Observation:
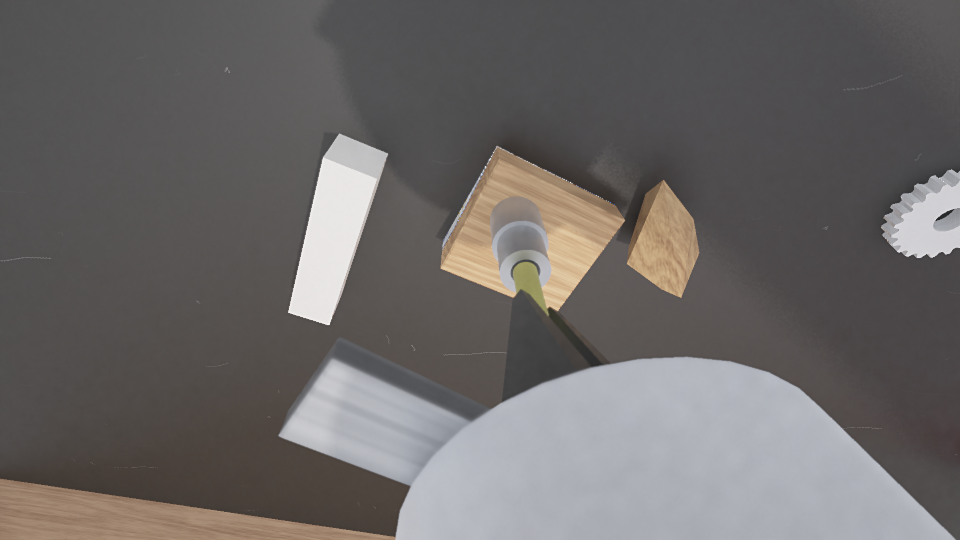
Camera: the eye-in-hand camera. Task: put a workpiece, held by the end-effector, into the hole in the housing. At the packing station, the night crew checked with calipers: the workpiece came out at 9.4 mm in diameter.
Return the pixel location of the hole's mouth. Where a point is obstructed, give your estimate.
[525, 272]

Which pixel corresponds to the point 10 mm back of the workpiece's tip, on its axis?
[527, 285]

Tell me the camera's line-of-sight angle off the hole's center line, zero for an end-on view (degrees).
34°

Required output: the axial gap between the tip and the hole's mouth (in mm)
2 mm

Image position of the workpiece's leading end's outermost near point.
[523, 263]

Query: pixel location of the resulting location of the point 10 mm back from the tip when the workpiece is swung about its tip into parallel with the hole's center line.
[527, 285]

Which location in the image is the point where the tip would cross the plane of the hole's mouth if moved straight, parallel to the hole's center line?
[524, 268]

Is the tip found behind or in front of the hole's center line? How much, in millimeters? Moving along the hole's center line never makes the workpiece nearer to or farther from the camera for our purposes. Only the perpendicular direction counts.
in front, 2 mm

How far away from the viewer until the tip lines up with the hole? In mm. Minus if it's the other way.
2

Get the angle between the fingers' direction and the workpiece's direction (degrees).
6°

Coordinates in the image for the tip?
[524, 270]

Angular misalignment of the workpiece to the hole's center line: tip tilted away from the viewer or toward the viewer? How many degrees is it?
toward, 1°
